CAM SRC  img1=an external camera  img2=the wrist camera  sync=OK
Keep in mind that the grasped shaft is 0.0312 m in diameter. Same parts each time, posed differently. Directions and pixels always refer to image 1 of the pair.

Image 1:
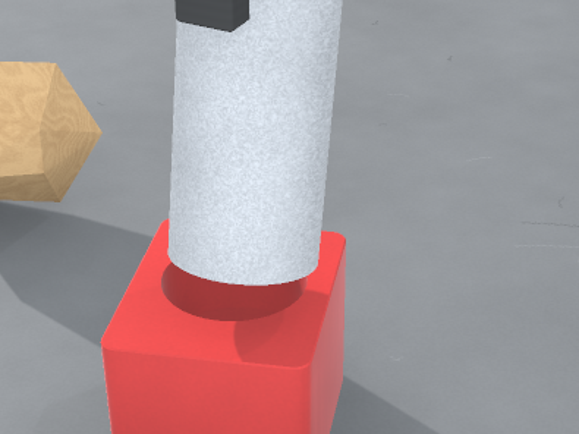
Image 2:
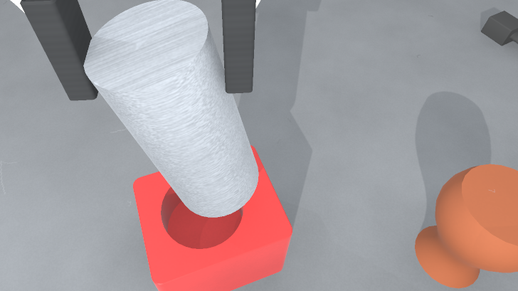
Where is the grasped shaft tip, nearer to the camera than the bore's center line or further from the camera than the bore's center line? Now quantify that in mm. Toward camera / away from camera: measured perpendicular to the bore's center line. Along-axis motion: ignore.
8.9 mm nearer
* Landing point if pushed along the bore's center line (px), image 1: [244, 301]
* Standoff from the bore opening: 11.6 mm

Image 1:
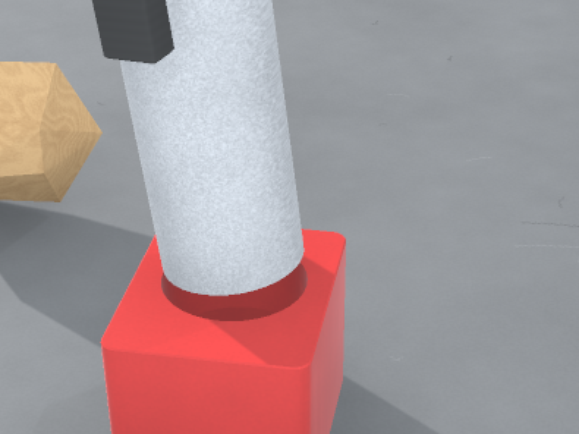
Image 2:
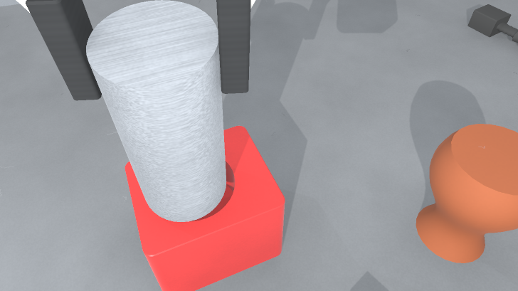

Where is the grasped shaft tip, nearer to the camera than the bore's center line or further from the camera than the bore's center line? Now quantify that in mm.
3.3 mm further
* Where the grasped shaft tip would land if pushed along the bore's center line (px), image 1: [233, 271]
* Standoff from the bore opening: 3.9 mm

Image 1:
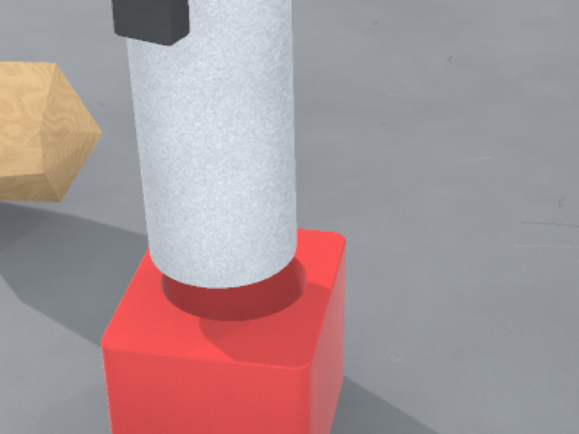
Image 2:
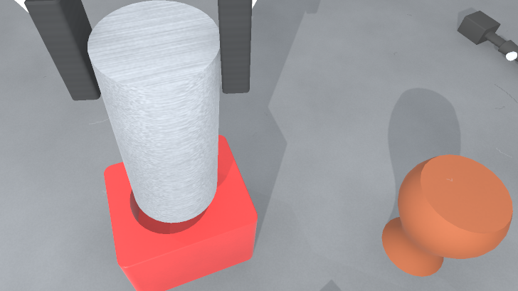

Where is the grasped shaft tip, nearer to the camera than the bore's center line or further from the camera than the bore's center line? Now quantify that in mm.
2.4 mm nearer
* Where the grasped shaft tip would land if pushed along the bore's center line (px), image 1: [225, 285]
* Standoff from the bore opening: 10.2 mm

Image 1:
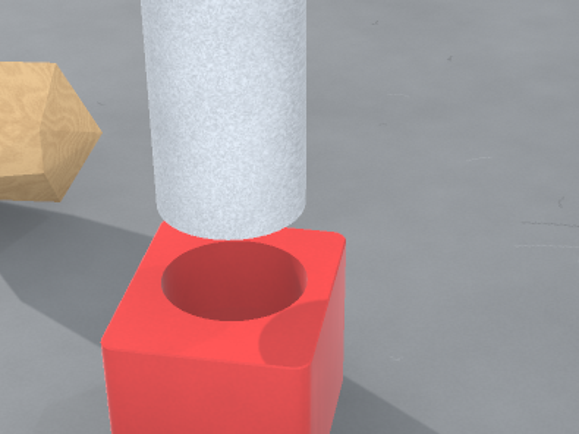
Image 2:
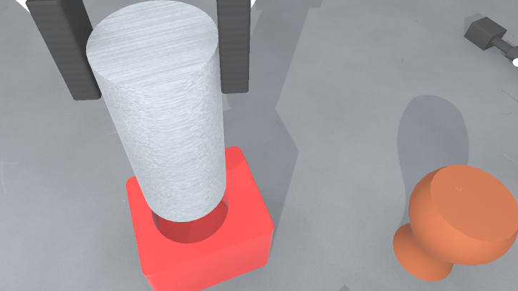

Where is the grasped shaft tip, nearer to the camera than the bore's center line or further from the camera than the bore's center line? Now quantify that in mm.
0.0 mm
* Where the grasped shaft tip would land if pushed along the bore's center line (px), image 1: [234, 279]
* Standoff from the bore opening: 19.5 mm
